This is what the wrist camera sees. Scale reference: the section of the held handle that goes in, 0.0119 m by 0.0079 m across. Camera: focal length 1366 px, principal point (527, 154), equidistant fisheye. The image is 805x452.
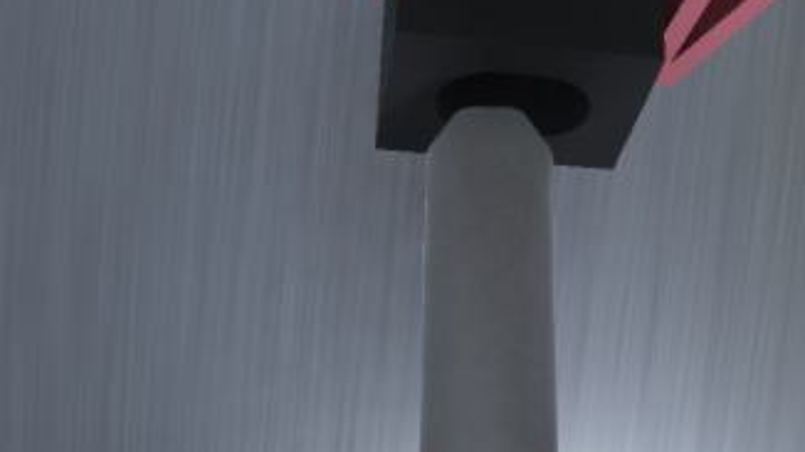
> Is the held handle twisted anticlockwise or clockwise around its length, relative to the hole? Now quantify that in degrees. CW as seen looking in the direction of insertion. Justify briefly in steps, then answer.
Across its leading end, its midline runs from (452, 119) to (526, 120)
Matched to the hole, that would run from (452, 116) to (526, 122)
So it's rolled about 8° anticlockwise
So: Anticlockwise, 8°
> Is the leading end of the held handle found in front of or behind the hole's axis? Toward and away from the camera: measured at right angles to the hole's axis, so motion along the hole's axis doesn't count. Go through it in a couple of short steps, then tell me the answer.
Leading end at (489, 119), hole at (512, 106)
Gap along the axis ≈ 3.2 mm
Pushed straight in, it lands at (490, 91)
Its miss has a component of 14.7 px toward the viewer
Scale that way ≈ 5.46 px/mm
Offset = 14.7 / 5.46 = 2.7 mm
So: In front
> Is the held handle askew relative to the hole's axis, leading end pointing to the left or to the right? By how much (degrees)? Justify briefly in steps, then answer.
Leading end at (489, 119)
30 mm back along its center line: (488, 417)
If it were straight, that would be at (487, 416)
The difference has a component of 1.7 px to the right
At about 11.58 px/mm, that's 1.7 / 11.58 = 0.1 mm
Its rear end leans asin(0.1 / 30) = 0° that way
So: 0°
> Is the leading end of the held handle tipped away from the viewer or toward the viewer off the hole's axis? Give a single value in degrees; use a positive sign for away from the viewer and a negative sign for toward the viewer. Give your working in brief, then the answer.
If it were straight, the held handle would be seen about 58° from end-on
It's seen about 59° from end-on
Its rear end leans 59 - 58 = 1° away from the viewer, so its leading end points toward the viewer
So: -1
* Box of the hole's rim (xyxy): [434, 72, 591, 137]
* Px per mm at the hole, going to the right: 10.1
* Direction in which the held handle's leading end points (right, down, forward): [-0.01, -0.87, 0.49]
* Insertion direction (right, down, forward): [0.00, -0.86, 0.50]
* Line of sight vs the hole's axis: 58°
